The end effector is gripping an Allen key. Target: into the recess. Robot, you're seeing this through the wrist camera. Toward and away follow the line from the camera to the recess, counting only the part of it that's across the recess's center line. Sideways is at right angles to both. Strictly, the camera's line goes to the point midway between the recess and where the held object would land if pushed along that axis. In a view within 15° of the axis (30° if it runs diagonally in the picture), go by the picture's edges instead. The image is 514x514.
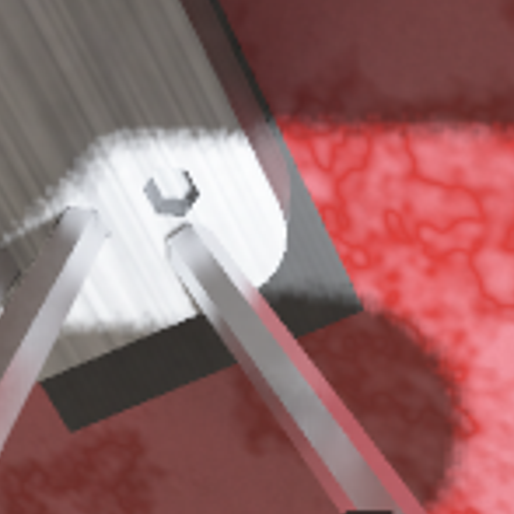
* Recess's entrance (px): (171, 191)
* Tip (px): (190, 245)
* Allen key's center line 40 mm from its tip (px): (333, 444)
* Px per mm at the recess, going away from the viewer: 8.6
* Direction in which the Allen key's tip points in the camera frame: [-0.46, -0.54, 0.71]
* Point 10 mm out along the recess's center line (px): (161, 217)
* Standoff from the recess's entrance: 1.3 mm
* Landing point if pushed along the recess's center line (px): (191, 242)
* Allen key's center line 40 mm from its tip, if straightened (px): (147, 389)
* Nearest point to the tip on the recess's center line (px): (170, 194)
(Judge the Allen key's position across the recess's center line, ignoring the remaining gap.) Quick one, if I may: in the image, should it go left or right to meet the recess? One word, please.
left
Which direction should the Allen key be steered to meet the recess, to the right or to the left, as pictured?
It should be steered to the left.
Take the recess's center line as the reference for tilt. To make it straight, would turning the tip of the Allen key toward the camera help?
No
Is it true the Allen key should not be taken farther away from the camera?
Yes
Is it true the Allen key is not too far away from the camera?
No
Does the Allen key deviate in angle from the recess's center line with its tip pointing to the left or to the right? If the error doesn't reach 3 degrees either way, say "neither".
Left
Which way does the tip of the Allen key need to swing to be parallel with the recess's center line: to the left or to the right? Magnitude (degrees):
Right, 26 degrees
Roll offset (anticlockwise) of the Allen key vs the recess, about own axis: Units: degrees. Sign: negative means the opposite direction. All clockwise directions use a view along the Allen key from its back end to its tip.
-22
